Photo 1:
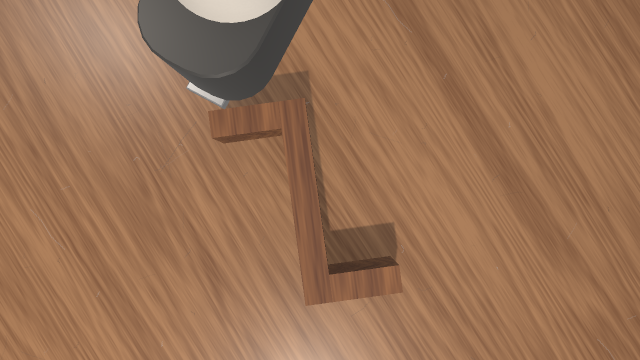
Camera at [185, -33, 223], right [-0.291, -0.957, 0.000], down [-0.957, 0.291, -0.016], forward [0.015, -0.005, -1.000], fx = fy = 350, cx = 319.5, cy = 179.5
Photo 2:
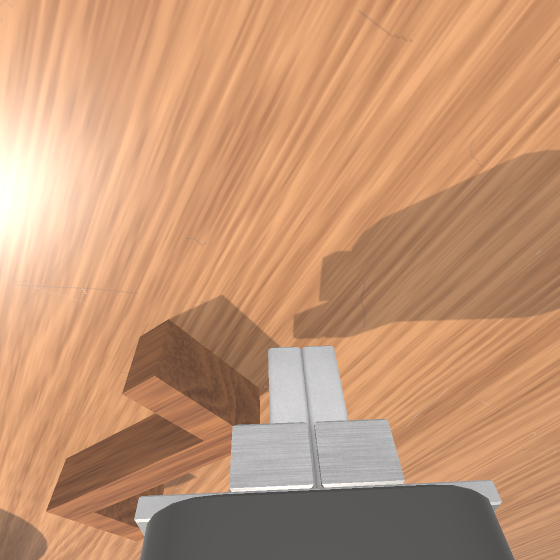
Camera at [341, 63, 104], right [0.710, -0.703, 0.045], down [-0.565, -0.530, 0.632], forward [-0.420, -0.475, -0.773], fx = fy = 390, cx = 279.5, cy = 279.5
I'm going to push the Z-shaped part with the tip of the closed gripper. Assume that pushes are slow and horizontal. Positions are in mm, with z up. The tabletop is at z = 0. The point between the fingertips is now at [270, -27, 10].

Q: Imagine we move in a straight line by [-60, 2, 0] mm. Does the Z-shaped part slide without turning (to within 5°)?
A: Yes.
